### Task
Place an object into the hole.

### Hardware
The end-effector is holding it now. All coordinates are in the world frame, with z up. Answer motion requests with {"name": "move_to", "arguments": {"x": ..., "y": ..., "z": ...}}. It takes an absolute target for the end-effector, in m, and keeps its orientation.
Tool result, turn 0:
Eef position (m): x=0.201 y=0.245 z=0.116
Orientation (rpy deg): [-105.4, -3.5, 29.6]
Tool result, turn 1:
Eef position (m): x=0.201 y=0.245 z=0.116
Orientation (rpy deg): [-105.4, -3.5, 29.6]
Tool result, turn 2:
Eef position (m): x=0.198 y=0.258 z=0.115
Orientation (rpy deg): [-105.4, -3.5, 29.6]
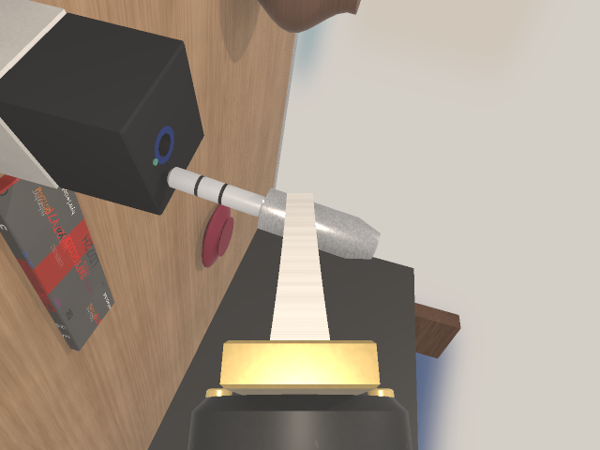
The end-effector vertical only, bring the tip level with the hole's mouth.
{"name": "move_to", "arguments": {"x": 0.198, "y": 0.258, "z": 0.113}}
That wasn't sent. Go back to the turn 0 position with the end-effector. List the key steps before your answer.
Now at x=0.198 y=0.258 z=0.115
Move by x=0.003 y=-0.013 z=0.001
x: 0.198 + 0.003 = 0.201
y: 0.258 - 0.013 = 0.245
z: 0.115 + 0.001 = 0.116
Final answer: {"name": "move_to", "arguments": {"x": 0.201, "y": 0.245, "z": 0.116}}
